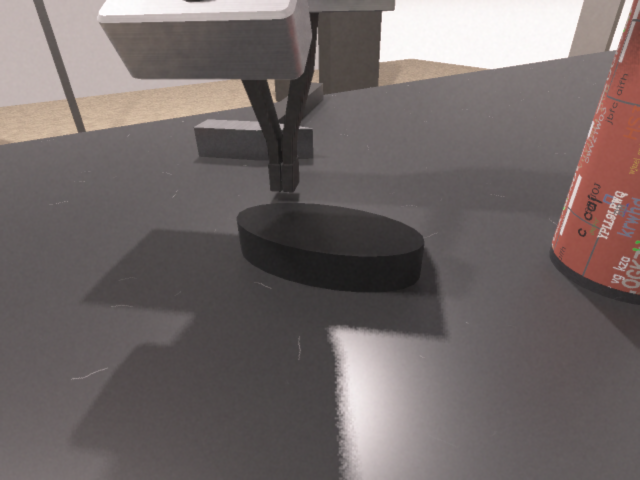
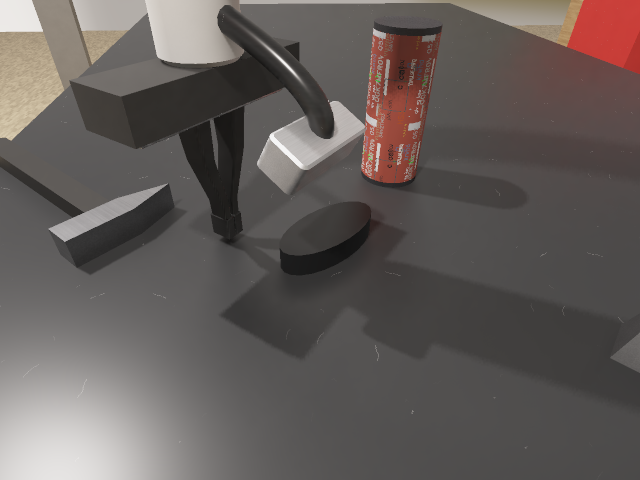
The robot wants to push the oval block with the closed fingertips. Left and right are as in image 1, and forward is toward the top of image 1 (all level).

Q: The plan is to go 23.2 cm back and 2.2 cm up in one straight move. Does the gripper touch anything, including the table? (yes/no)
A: yes
